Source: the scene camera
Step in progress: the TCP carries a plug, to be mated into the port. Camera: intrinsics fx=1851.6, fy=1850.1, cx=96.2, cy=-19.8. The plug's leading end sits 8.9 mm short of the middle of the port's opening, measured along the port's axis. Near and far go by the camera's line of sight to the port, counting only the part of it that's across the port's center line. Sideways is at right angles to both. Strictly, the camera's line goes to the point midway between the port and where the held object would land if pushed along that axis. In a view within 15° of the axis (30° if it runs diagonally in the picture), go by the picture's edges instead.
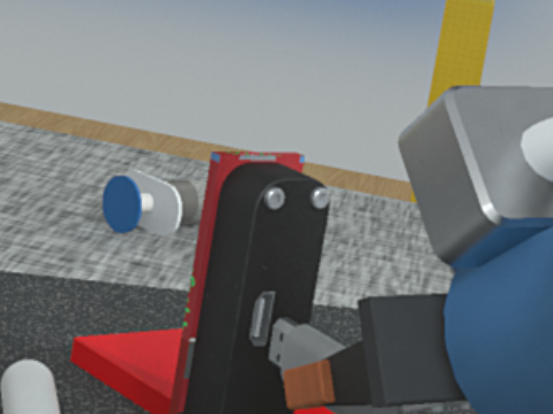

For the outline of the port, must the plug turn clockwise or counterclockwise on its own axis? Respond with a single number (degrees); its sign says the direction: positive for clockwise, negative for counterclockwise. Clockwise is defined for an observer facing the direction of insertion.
+2

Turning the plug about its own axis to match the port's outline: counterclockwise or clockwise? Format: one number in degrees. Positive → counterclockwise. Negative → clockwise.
-2

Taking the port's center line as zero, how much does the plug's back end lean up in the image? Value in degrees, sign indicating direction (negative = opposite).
-1

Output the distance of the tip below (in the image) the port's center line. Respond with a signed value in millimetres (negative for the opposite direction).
+3.3

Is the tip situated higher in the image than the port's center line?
No
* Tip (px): (277, 341)
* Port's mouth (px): (261, 318)
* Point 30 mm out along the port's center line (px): (327, 356)
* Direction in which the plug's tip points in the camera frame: [-0.52, -0.21, 0.83]
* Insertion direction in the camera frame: [-0.53, -0.19, 0.83]
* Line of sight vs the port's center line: 43°
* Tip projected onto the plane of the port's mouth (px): (257, 330)
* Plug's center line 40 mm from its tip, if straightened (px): (369, 394)
